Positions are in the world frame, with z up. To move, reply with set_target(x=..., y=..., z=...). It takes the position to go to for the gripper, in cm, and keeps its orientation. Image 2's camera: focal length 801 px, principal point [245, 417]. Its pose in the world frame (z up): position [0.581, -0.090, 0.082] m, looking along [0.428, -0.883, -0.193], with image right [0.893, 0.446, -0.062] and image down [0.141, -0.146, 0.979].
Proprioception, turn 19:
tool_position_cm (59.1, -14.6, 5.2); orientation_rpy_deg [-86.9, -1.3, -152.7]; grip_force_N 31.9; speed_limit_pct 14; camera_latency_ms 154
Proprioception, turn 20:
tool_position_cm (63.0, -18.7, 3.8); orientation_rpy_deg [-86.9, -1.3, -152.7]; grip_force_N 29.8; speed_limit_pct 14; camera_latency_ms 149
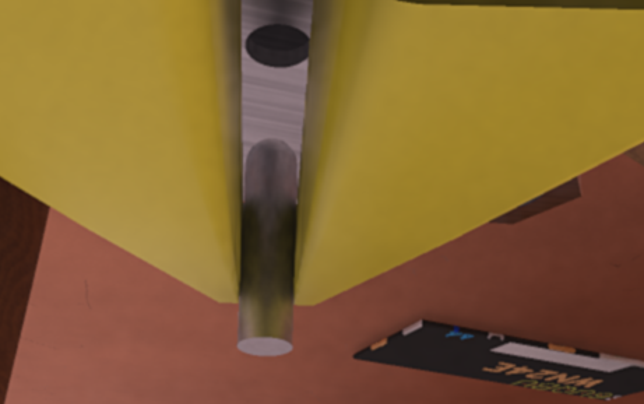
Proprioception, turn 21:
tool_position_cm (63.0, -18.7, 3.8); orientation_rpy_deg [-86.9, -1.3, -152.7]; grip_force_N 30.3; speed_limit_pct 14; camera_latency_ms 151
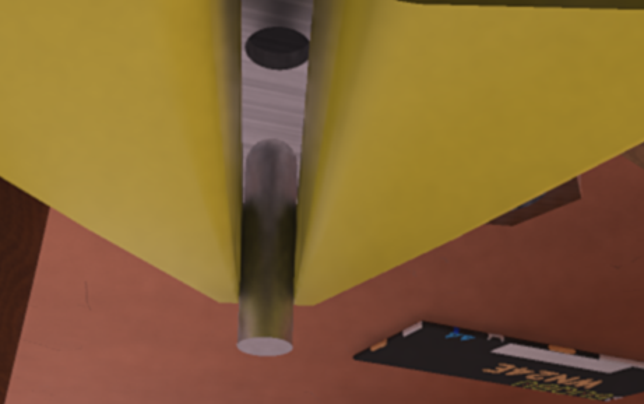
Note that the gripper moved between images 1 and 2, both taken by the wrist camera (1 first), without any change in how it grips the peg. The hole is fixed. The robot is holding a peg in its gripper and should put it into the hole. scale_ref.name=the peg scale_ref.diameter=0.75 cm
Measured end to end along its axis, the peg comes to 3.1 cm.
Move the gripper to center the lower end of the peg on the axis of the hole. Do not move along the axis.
set_target(x=62.5, y=-17.7, z=3.8)
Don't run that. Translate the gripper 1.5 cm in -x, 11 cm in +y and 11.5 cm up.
set_target(x=61.5, y=-7.7, z=15.3)
